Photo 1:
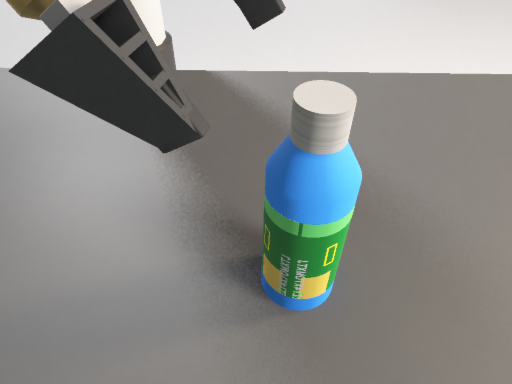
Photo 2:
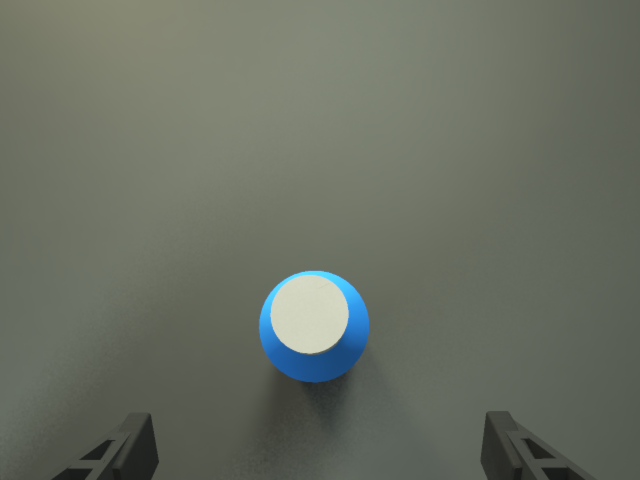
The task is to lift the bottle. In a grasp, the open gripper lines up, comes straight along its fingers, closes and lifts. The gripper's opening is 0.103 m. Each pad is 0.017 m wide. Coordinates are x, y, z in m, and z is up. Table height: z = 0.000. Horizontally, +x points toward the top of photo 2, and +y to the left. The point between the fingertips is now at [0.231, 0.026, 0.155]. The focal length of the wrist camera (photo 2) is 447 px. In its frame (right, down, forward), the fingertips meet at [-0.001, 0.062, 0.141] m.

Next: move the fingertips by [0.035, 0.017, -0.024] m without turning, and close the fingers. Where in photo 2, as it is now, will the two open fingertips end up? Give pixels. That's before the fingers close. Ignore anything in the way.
[144, 330] and [407, 328]

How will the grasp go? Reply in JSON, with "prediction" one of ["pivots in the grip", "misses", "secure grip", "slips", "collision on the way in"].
{"prediction": "secure grip"}

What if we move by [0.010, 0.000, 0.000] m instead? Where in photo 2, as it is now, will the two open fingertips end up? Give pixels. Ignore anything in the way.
[159, 405] and [479, 403]

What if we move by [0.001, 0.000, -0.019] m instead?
[176, 426] and [464, 425]
